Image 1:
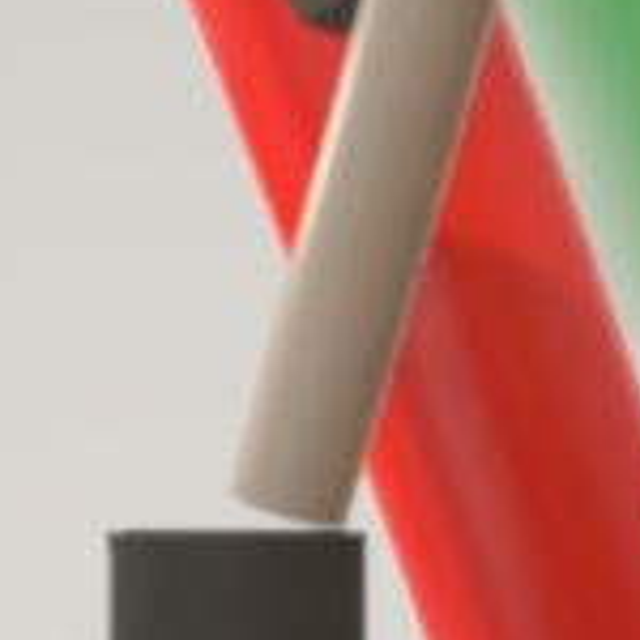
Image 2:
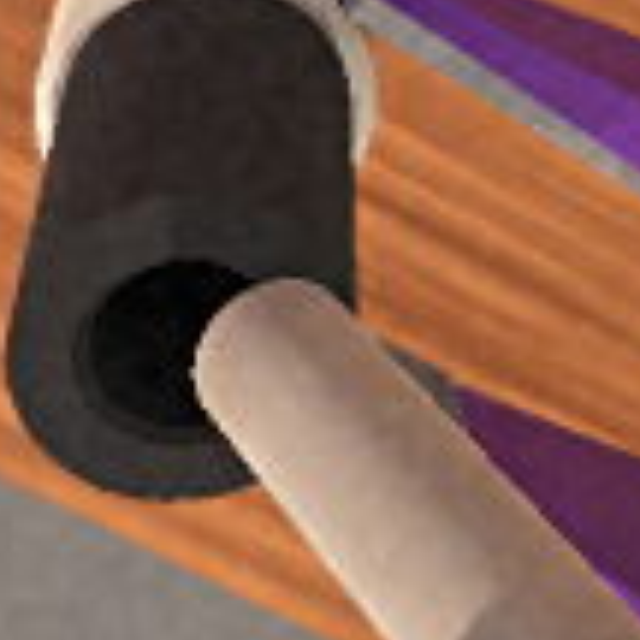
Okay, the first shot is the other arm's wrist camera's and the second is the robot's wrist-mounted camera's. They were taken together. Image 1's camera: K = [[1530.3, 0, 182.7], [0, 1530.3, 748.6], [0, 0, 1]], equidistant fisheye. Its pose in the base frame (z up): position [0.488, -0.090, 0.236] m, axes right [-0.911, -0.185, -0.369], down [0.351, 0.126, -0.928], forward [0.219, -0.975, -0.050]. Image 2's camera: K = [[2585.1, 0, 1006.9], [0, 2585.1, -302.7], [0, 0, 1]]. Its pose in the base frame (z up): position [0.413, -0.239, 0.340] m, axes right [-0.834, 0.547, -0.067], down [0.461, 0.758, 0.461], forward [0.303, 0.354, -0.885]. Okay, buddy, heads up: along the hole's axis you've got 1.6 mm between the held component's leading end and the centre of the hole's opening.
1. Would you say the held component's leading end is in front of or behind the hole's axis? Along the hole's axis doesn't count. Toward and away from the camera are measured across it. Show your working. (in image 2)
Image 2: tip at (273, 354), hole at (184, 351)
Image 1: tip at (287, 505), hole at (237, 530)
Let g be the gap along the axis, d the offset away from image 2's camera, and s the offset to the right in image 2
s ≈ 4.3 mm
In image 2 it looks 0.1 mm out along the axis: 0.48 g + 0.88 d - 0.03 s = 0.1
In image 1 it looks 1.6 mm out along the axis: 1.0 g + 0.01 d + 0.01 s = 1.6
Solving: g = 1.6 mm, d = -0.6 mm
=> in front

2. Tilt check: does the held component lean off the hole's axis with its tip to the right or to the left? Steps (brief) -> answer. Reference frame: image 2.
Tip at (273, 354)
20 mm back along its center line: (436, 543)
If it were straight, that would be at (265, 584)
The difference has a component of 169.5 px to the right
At about 23.67 px/mm, that's 169.5 / 23.67 = 7.2 mm
Its back end leans asin(7.2 / 20) = 21° that way, so its tip points to the left
=> left
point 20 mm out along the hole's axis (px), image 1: (236, 233)
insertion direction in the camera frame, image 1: [0.00, 0.99, 0.13]
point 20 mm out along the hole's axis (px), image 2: (162, 579)
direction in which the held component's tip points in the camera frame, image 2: [-0.58, -0.22, 0.78]
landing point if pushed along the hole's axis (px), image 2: (273, 339)
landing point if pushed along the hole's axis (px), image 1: (287, 530)

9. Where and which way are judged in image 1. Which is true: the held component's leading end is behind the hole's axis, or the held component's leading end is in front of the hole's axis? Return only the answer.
in front

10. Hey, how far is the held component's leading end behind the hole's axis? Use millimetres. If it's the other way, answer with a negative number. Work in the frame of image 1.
-2.9

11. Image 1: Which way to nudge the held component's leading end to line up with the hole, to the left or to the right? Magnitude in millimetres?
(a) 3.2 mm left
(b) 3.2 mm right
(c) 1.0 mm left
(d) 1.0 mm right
a

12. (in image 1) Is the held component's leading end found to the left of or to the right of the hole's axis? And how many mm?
right, 3.2 mm
